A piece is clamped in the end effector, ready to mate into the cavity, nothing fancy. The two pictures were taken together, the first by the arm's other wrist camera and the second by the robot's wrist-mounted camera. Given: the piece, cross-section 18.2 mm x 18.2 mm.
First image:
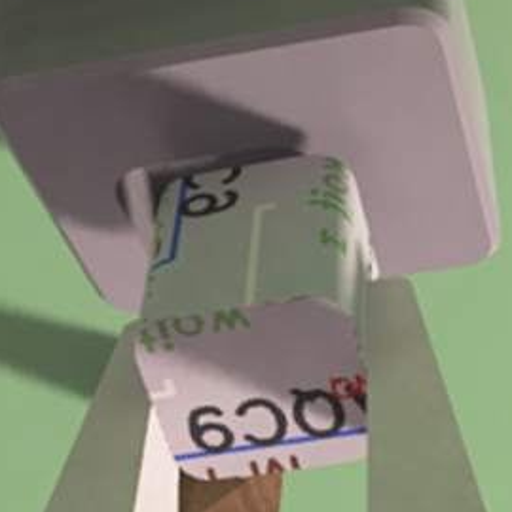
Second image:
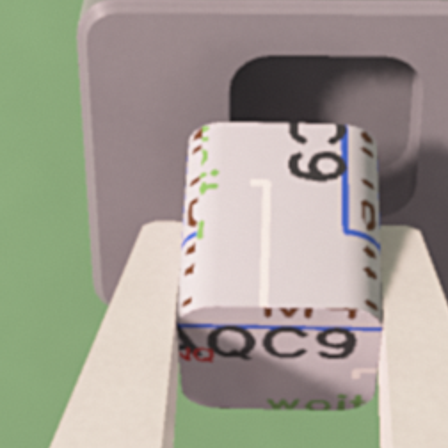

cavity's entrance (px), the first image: (231, 217)
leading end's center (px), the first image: (271, 245)
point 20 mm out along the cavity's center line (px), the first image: (230, 399)
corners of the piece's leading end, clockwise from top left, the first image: (150, 182), (346, 147), (387, 305), (202, 334)
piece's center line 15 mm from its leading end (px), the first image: (263, 349)
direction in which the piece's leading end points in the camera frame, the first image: [0.05, -0.57, 0.82]
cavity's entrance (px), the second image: (324, 139)
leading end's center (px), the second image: (282, 181)
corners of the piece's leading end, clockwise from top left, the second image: (187, 121), (379, 124), (368, 235), (193, 232)
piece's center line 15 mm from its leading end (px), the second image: (279, 309)
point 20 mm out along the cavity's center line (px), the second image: (332, 256)
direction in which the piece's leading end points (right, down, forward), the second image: [0.02, -0.78, 0.63]
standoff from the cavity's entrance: 5 mm
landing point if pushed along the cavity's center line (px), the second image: (281, 153)
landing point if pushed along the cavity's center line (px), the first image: (270, 200)

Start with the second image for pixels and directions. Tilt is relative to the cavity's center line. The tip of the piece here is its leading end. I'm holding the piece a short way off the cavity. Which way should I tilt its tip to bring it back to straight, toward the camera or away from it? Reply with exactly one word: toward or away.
away

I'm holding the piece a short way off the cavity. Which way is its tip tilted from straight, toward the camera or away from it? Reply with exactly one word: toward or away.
toward

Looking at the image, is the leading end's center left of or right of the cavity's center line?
left

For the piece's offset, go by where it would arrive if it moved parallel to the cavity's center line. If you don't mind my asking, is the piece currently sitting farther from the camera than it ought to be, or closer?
farther

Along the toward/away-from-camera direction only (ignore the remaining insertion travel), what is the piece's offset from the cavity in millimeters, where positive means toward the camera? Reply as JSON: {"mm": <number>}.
{"mm": -1}

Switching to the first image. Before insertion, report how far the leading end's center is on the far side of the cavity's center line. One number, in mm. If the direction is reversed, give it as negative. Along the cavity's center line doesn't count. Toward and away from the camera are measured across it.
-3

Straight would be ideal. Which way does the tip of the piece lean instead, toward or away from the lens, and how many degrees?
Away from the lens, 18.8°

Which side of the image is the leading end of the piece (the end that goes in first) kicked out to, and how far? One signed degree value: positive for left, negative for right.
-3.5°

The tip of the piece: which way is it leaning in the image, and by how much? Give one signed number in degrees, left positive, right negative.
-3.5°
